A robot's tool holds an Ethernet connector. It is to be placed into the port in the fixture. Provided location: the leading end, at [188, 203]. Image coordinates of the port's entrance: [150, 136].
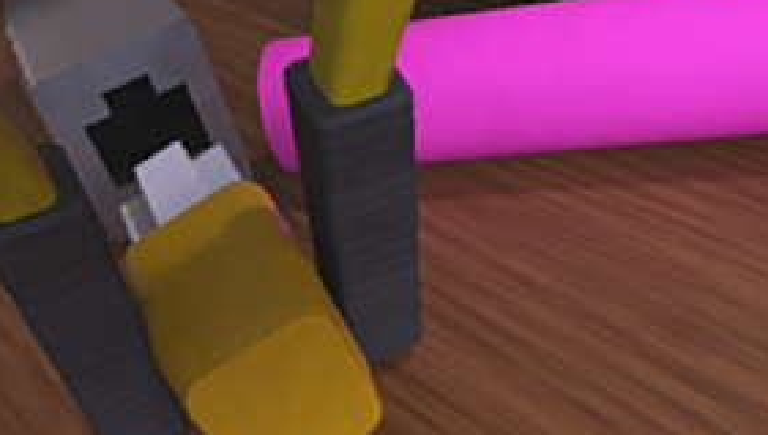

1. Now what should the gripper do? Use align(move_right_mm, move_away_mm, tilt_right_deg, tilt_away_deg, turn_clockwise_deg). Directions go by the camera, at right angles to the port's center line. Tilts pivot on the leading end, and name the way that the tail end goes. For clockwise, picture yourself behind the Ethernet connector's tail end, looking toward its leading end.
align(-0.1, 0.0, 2, 0, 8)
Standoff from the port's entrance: 18 mm
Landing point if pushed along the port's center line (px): [150, 136]
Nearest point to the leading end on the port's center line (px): [188, 204]
